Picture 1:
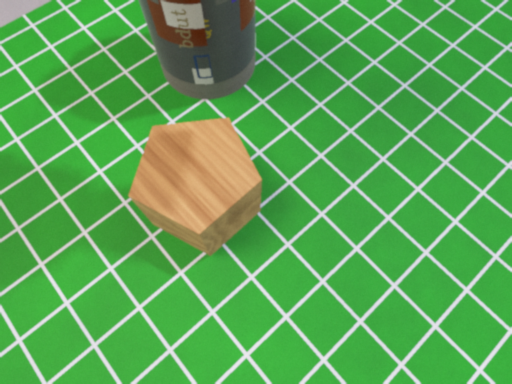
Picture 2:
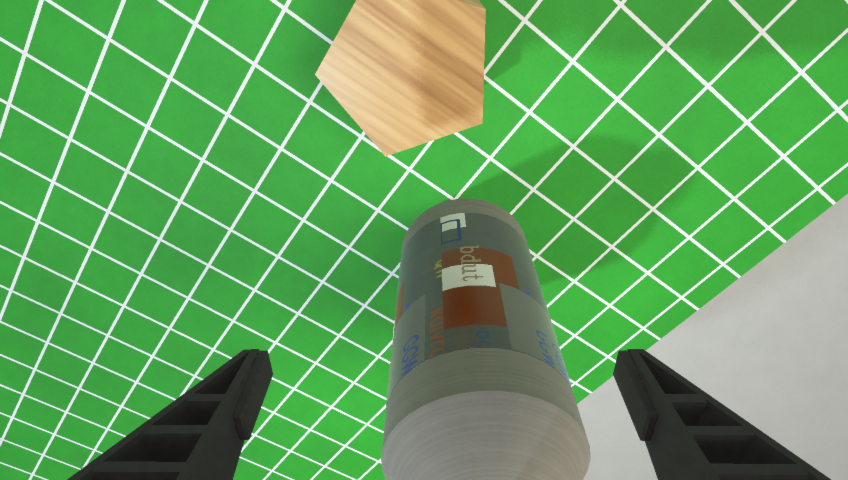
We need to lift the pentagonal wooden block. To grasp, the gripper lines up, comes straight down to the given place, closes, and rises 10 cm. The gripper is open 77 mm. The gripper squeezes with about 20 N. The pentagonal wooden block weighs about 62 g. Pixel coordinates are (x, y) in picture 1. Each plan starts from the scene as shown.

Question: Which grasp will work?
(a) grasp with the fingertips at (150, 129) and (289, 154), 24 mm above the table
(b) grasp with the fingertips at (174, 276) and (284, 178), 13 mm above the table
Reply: (b)
